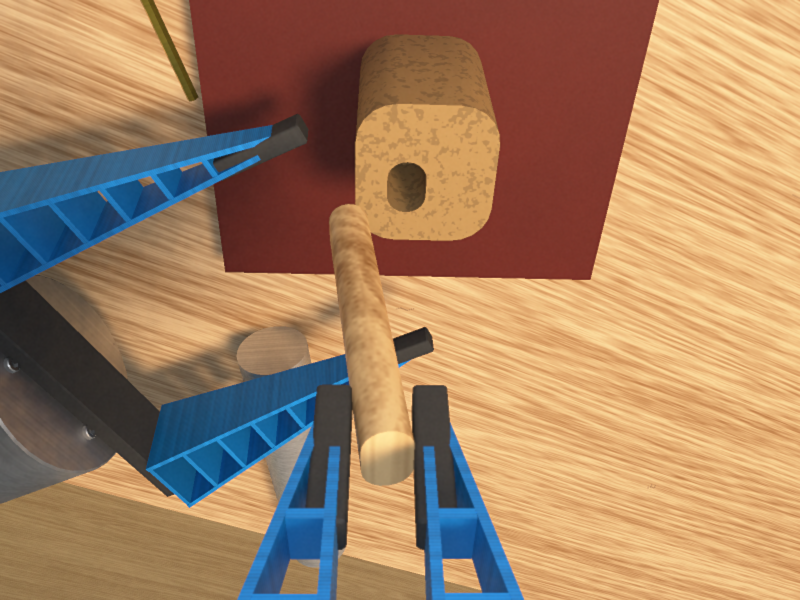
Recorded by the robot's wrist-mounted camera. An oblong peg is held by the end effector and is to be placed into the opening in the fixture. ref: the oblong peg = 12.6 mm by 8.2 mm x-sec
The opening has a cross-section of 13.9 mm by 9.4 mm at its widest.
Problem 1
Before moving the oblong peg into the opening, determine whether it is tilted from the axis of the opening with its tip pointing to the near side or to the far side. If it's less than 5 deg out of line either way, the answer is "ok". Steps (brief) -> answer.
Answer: If it were straight, the oblong peg would be seen about 34° from end-on
It's seen about 34° from end-on
Its rear end leans 34 - 34 = 0°
Answer: ok

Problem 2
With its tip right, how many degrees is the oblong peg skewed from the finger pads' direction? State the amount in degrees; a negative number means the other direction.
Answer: -8

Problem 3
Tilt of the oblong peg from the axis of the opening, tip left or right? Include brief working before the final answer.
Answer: Tip at [348, 229]
50 mm back along its center line: [377, 400]
If it were straight, that would be at [337, 401]
The difference has a component of 40.4 px right
At about 6.18 px/mm, that's 40.4 / 6.18 = 6.5 mm
Its rear end leans asin(6.5 / 50) = 7° that way, so its tip points left
Answer: left

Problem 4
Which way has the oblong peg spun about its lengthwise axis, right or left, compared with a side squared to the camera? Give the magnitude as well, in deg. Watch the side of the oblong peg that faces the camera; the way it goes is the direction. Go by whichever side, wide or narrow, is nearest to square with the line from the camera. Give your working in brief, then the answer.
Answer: Across its tip, its midline runs from [329, 230] to [367, 228]
Square to the camera, that would run from [329, 232] to [367, 226]
So it's rolled about 7° right
Answer: 7 deg right

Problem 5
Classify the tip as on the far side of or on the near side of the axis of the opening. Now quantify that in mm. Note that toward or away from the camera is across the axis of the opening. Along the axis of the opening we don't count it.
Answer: 3.9 mm to the near side

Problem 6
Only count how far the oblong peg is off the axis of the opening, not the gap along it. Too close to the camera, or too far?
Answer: Too close.

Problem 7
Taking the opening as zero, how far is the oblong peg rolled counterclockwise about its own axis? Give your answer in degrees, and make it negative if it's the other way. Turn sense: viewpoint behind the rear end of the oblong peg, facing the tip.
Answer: +1

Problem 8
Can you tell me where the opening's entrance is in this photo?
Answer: [406, 187]

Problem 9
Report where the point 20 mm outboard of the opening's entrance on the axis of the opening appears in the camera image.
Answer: [408, 234]

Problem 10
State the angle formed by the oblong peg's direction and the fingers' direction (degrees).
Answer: 8

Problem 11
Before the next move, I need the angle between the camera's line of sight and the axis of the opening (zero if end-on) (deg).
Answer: 31

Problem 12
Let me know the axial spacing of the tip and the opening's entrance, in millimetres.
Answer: 24.2

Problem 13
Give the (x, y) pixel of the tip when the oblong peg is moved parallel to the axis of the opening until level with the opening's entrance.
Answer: [352, 172]
